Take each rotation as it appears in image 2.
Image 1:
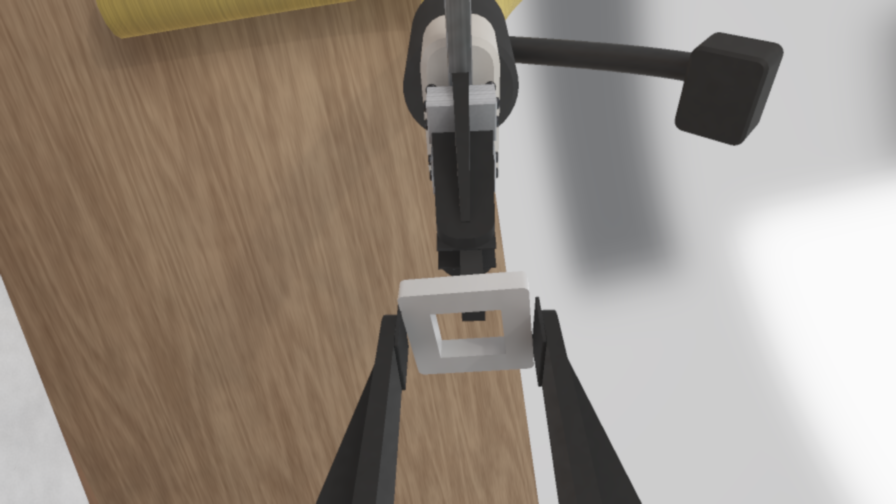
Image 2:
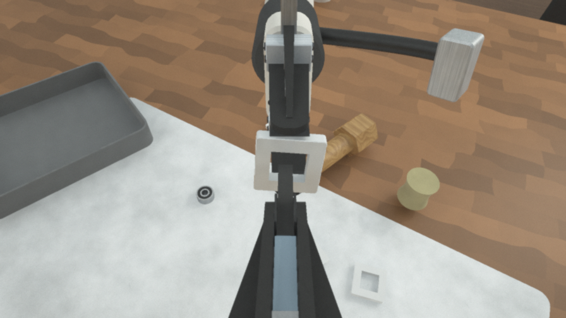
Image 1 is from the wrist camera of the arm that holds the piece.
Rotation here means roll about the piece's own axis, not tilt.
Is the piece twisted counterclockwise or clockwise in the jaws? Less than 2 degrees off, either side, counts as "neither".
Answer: Clockwise
